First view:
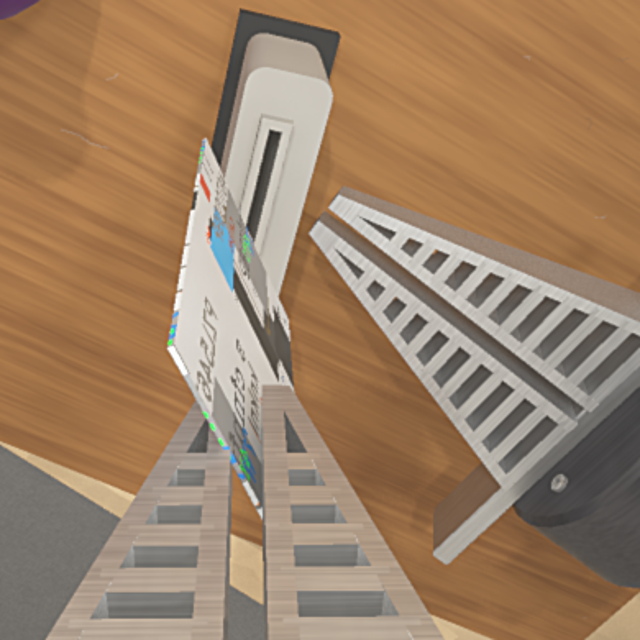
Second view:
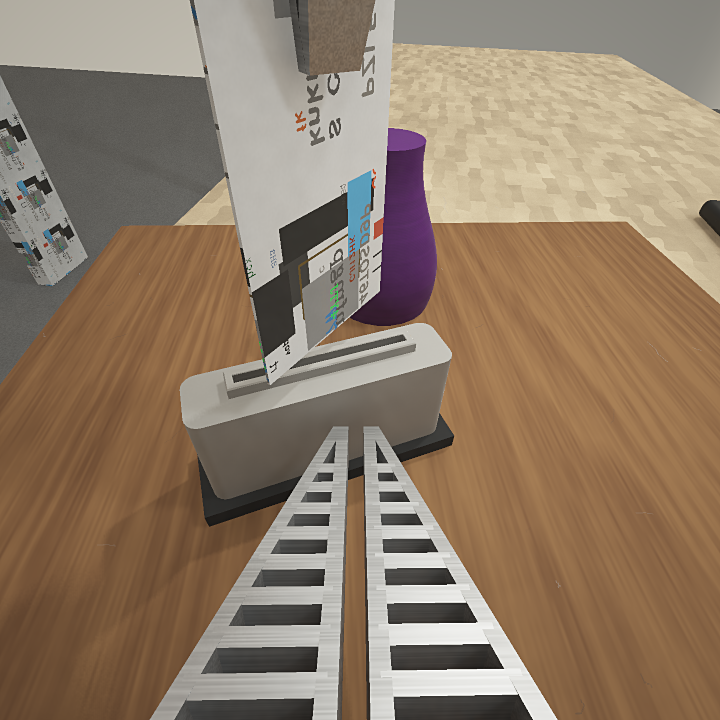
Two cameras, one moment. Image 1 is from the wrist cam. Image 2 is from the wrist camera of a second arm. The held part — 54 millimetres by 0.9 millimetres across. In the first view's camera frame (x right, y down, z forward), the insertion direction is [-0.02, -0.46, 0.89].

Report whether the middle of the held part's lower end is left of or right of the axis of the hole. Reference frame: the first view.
Left
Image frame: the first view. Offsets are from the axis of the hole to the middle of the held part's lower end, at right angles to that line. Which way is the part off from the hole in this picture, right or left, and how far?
Left, 1 mm
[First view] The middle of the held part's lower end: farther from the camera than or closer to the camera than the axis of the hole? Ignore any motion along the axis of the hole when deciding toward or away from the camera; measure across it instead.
Closer
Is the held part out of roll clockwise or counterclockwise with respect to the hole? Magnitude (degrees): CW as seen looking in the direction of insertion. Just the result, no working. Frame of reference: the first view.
Counterclockwise, 35°
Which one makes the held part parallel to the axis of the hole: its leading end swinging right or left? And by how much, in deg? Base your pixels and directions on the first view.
0°
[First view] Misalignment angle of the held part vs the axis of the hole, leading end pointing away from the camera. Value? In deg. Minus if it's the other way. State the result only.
0
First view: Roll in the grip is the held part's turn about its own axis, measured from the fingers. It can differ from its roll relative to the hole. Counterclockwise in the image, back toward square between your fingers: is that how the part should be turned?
No
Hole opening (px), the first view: (250, 232)
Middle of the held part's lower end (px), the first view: (248, 235)
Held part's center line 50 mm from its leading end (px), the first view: (247, 349)
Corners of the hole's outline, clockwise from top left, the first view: (269, 129), (282, 132), (234, 323), (222, 320)
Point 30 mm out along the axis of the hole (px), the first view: (250, 290)
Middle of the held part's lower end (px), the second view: (330, 332)
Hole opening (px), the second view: (323, 356)
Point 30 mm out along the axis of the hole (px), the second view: (318, 275)
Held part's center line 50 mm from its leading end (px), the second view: (322, 162)
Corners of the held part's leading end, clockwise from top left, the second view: (271, 381), (375, 292), (377, 293), (273, 382)
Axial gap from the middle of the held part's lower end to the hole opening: 8 mm
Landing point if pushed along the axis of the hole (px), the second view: (331, 351)
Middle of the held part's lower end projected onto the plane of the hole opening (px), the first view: (248, 221)
